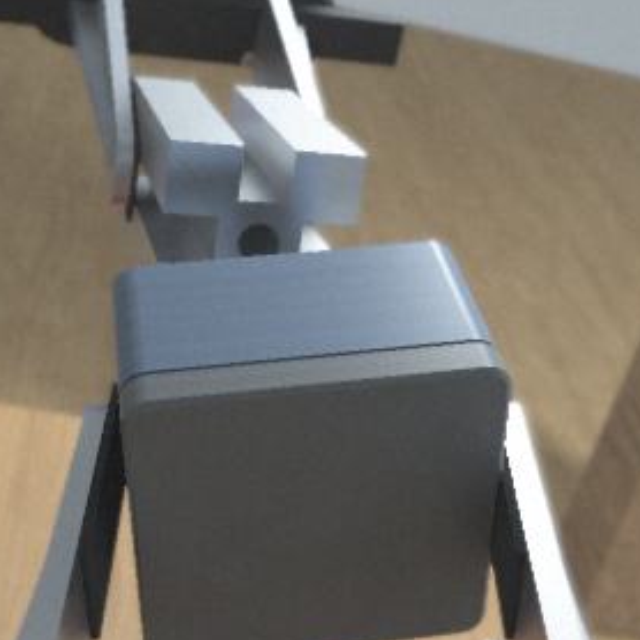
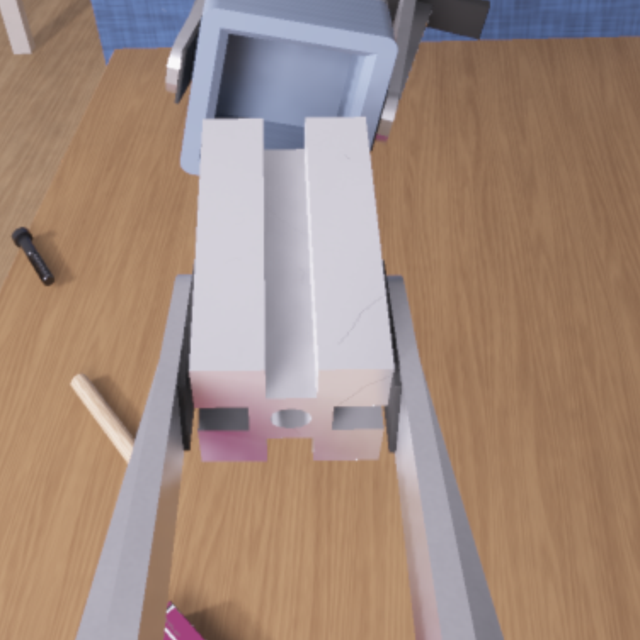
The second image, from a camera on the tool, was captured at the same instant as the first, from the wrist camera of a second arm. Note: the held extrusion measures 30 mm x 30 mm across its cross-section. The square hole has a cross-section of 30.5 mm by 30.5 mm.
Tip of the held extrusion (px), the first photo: (258,243)
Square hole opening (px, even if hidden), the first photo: (285,389)
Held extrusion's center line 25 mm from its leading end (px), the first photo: (230,200)
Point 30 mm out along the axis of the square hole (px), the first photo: (256,267)
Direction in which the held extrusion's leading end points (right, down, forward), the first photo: [0.22, 0.32, -0.92]
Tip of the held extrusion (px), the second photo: (283,172)
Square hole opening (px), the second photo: (284,108)
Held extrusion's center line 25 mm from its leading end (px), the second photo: (286,275)
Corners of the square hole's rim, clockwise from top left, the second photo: (228,37), (366,60), (336,174), (208,154)
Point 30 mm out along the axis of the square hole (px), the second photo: (283,182)
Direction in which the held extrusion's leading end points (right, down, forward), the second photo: [0.00, -0.74, 0.67]
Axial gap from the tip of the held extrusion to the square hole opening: 31.5 mm
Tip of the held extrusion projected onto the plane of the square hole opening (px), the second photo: (284,96)
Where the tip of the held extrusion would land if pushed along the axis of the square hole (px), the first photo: (290,369)

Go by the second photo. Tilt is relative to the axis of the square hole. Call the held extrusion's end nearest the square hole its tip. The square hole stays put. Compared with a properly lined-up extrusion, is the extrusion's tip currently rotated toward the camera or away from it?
The tip is rotated 15° toward the camera.

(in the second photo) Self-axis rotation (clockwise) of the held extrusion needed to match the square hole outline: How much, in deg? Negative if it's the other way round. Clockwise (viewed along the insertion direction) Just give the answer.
11

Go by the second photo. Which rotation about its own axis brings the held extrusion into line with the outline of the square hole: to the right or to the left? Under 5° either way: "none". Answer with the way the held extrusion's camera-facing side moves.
Right

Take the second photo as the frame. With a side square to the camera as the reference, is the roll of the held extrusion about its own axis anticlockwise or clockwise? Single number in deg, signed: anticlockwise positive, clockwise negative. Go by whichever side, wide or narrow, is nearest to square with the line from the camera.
-1

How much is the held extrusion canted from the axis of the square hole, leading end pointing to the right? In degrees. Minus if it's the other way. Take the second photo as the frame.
-2

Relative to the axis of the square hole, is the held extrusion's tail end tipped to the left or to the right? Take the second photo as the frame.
Right

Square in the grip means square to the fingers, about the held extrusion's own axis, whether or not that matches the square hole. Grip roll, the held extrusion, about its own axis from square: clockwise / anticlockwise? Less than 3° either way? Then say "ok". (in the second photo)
ok

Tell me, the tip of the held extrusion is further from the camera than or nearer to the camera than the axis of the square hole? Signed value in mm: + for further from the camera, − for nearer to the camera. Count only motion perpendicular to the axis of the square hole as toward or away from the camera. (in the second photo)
-3.3
